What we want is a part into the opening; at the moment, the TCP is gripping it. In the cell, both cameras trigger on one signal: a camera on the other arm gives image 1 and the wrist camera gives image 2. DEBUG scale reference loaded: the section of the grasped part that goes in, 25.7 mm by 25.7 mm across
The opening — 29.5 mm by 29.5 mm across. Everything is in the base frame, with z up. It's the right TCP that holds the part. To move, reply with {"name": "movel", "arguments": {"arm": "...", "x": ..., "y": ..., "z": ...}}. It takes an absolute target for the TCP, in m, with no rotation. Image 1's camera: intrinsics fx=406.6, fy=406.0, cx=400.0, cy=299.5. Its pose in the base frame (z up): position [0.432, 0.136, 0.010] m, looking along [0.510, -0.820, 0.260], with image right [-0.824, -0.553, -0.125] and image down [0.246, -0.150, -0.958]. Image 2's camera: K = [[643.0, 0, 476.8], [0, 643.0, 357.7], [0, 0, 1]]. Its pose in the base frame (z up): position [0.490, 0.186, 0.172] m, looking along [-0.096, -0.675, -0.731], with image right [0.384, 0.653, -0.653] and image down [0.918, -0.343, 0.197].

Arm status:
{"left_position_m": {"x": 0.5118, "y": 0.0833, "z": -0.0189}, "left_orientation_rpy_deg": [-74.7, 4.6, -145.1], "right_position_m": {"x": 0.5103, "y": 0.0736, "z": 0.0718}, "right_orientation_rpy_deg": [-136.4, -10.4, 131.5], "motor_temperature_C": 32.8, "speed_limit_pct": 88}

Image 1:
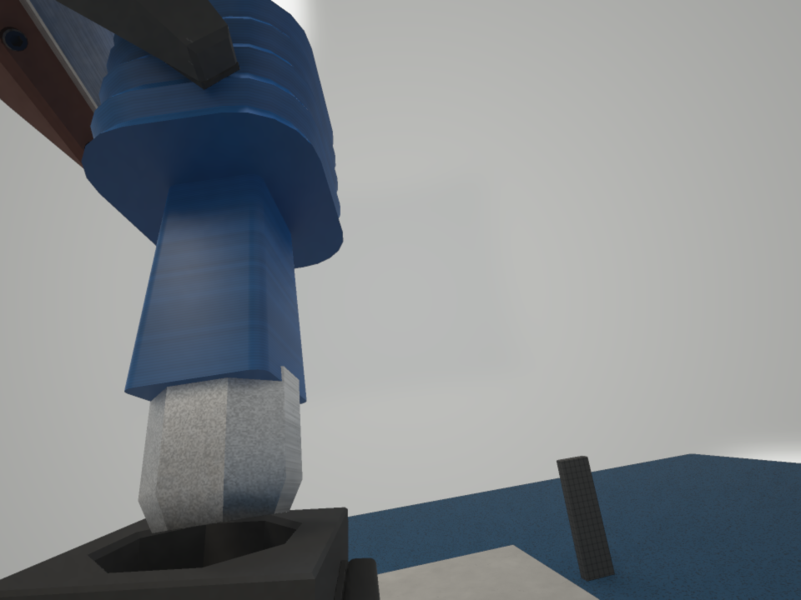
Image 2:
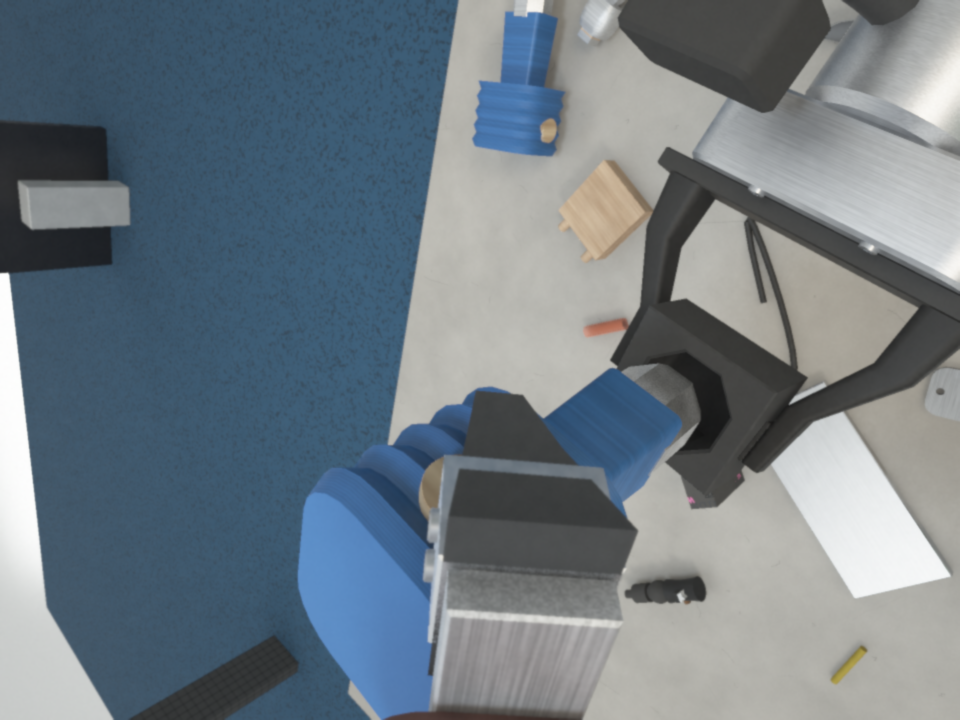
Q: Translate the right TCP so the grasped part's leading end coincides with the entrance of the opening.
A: {"name": "movel", "arguments": {"arm": "right", "x": 0.5132, "y": 0.0756, "z": 0.0697}}

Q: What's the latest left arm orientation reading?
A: [-74.7, 4.6, -145.1]
